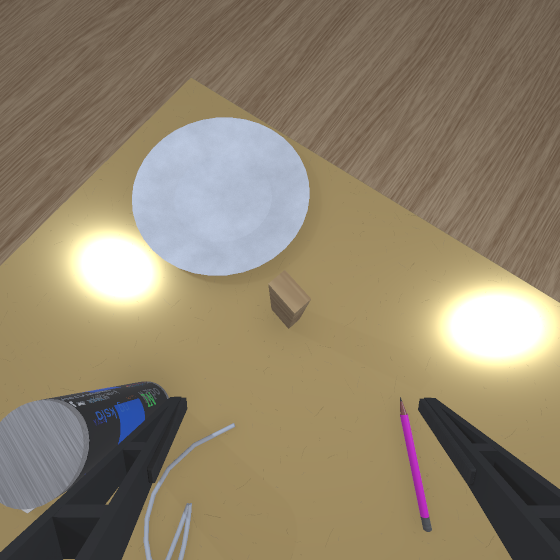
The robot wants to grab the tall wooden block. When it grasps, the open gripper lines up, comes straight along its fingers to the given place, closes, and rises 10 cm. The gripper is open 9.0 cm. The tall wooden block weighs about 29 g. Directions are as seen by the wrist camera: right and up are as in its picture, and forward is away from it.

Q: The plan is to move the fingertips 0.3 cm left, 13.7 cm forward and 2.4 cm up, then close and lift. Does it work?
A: Yes
